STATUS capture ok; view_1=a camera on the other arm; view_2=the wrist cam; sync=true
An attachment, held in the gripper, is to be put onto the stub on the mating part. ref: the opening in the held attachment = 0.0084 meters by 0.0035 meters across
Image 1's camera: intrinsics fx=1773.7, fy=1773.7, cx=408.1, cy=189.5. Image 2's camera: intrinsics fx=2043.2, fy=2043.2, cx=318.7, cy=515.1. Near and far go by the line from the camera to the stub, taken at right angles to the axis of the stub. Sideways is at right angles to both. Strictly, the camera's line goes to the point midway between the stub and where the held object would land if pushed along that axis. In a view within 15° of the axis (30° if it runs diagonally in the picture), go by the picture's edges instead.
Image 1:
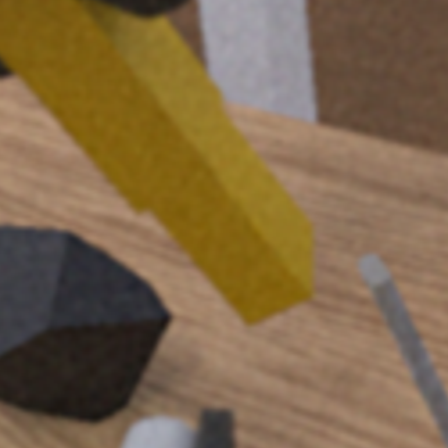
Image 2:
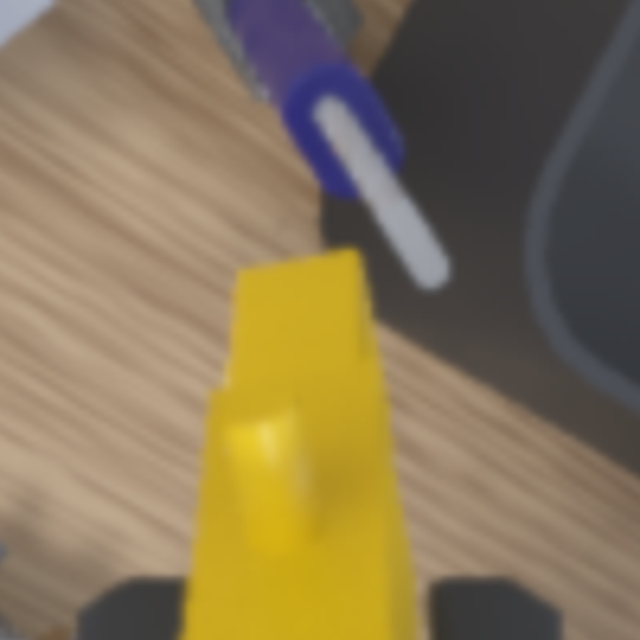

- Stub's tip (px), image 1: [373, 269]
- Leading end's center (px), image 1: [281, 275]
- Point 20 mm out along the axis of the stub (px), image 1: [312, 143]
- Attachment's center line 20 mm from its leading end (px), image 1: [191, 165]
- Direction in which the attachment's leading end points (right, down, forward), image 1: [0.49, 0.68, 0.55]
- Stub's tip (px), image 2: [416, 245]
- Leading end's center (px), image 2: [314, 343]
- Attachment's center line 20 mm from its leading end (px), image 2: [314, 467]
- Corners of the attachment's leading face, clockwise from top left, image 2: [234, 268], [359, 246], [391, 415], [272, 435]
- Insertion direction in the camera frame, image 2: [-0.13, -0.38, 0.91]
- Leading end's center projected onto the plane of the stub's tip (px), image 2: [305, 321]
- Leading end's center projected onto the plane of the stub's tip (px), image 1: [300, 311]

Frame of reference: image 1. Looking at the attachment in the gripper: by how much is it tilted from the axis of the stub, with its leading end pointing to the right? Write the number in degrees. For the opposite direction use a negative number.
+9.7

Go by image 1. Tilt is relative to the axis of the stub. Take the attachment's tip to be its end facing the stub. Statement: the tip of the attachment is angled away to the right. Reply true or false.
true

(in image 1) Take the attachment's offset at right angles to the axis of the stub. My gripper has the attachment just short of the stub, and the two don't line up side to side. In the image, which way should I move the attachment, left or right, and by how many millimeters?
Right, 10.6 mm

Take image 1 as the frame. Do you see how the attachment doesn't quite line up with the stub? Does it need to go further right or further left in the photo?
It needs to go further right.

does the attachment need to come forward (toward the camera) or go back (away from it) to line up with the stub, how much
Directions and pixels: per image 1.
back, 1.1 mm

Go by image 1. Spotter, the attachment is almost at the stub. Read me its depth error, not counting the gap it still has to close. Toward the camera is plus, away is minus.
+1.1 mm

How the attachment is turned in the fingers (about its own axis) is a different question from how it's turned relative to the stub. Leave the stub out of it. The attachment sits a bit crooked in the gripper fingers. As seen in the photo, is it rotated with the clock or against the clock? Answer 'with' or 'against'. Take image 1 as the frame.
against

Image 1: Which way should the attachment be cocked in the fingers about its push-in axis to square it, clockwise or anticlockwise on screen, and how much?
clockwise, 10.6°

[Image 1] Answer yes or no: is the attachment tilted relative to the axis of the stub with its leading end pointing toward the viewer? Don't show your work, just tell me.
No

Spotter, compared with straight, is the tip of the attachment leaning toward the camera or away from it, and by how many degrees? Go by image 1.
Away from the camera, 2.8°

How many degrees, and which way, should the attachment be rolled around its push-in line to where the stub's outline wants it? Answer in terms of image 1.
20.5° counterclockwise.

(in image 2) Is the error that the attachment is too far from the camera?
Yes

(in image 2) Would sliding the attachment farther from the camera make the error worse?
Yes

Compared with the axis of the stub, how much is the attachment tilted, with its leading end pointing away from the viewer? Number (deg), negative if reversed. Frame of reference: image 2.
-3.0

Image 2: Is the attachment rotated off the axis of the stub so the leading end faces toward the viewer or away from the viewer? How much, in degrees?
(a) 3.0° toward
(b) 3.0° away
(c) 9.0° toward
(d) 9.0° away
a
